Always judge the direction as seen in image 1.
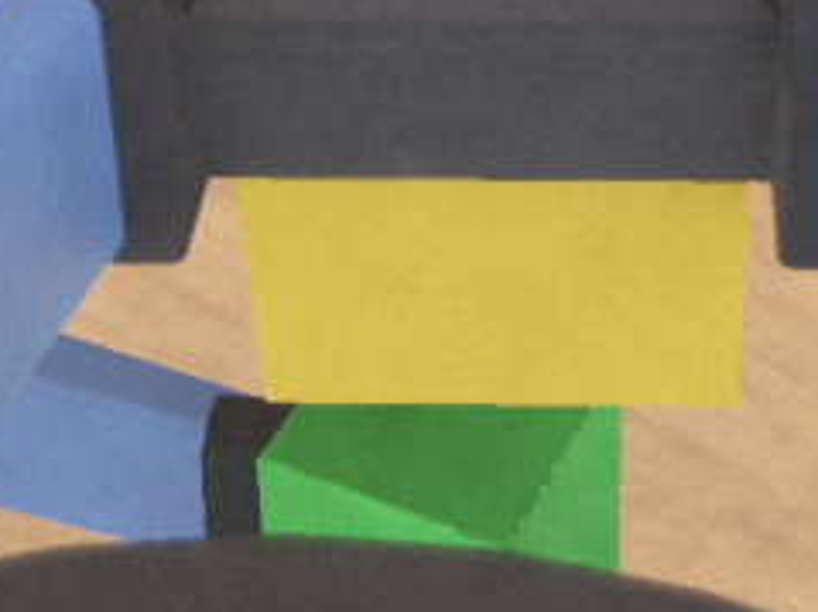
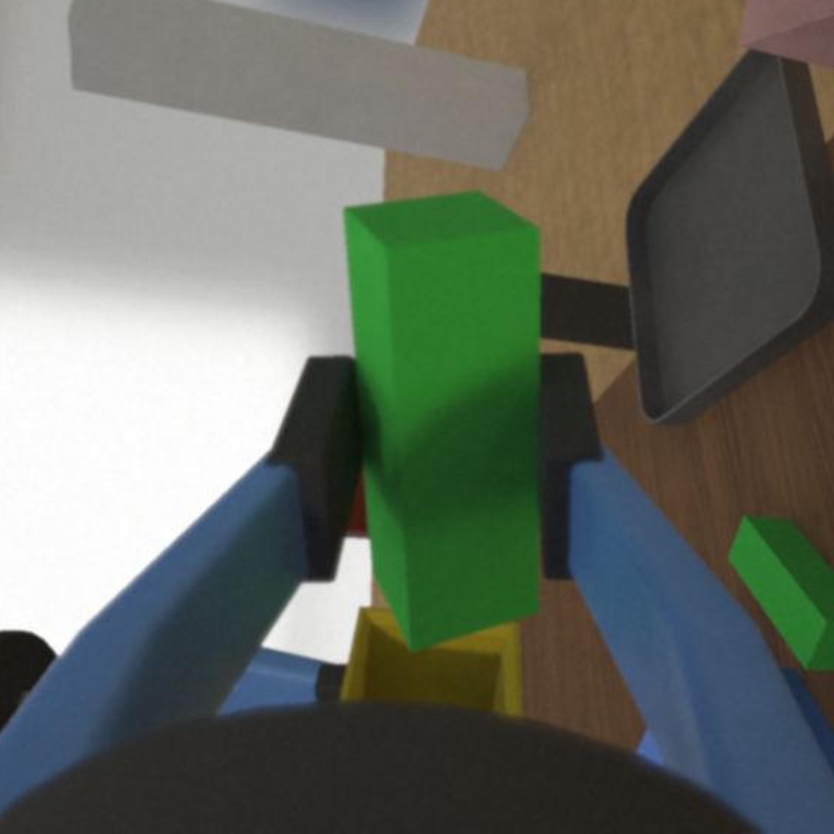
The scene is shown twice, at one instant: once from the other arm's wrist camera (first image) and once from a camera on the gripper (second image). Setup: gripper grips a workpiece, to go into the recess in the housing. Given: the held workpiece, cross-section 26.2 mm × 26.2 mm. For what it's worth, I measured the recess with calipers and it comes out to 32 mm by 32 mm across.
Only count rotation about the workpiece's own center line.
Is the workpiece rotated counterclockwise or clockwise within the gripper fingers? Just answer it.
Clockwise
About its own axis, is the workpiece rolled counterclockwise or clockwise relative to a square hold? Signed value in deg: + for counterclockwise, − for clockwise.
-23
